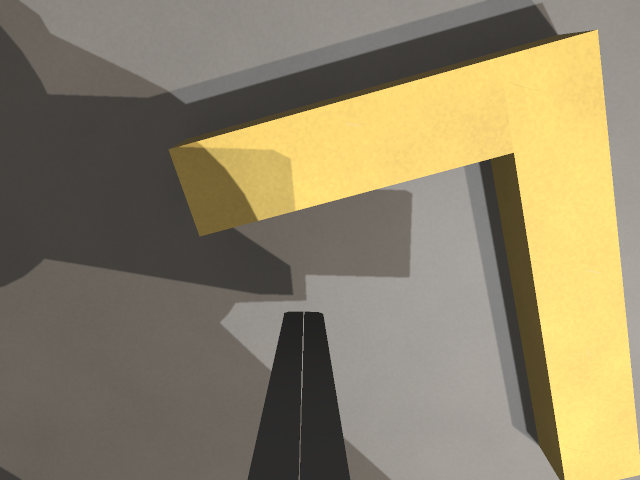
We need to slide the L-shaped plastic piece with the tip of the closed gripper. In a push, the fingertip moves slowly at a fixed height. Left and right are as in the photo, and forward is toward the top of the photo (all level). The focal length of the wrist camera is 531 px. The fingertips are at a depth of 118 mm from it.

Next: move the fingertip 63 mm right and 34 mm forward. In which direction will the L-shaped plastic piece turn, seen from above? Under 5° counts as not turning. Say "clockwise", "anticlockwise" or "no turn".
no turn

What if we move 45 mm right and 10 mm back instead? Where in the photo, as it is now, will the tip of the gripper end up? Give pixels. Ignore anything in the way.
(501, 359)

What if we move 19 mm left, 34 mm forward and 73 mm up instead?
(22, 360)
